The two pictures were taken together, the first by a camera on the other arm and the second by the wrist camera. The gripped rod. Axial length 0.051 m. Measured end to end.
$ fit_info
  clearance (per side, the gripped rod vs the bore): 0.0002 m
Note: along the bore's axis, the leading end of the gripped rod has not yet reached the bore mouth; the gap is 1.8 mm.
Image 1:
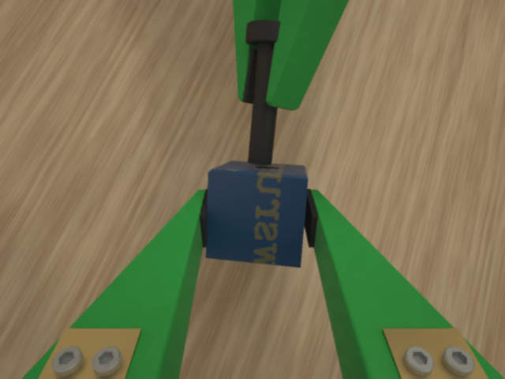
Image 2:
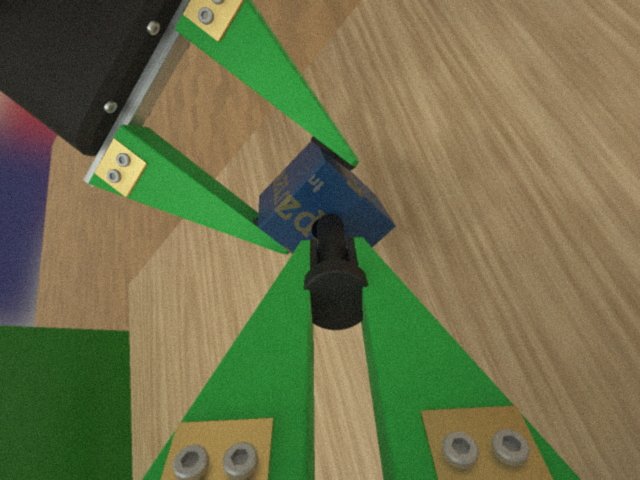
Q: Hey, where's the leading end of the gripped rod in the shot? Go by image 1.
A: (259, 162)
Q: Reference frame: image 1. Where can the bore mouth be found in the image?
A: (266, 167)
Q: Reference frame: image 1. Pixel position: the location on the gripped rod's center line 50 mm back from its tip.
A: (272, 27)
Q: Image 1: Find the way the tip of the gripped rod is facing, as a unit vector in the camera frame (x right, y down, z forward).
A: [-0.09, 0.96, 0.28]
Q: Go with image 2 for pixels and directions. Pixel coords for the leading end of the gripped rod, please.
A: (330, 225)
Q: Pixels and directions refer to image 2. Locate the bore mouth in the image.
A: (324, 229)
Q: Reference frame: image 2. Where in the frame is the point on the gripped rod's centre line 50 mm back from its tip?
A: (336, 301)
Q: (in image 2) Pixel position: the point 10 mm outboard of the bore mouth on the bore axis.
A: (328, 241)
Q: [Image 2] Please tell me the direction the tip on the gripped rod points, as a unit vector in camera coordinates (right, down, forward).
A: [-0.01, -0.44, 0.90]
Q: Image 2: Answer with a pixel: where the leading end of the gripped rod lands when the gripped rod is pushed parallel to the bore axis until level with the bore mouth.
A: (329, 223)
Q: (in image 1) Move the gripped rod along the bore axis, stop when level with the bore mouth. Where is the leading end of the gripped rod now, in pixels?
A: (259, 167)
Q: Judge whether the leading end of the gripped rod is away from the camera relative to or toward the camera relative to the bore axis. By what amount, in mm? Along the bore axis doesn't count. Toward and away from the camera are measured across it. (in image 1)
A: away, 0.1 mm
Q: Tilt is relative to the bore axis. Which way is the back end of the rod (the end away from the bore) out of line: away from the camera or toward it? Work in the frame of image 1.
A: Toward it
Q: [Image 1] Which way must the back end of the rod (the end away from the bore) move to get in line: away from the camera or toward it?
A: Away from the camera
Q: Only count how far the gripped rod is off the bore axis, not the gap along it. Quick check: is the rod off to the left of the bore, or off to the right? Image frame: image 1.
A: It's off to the left.
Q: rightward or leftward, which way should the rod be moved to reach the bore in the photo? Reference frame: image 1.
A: rightward
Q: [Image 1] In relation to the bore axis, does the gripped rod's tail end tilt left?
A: no
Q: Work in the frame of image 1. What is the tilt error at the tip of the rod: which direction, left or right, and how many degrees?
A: Left, 2.4°
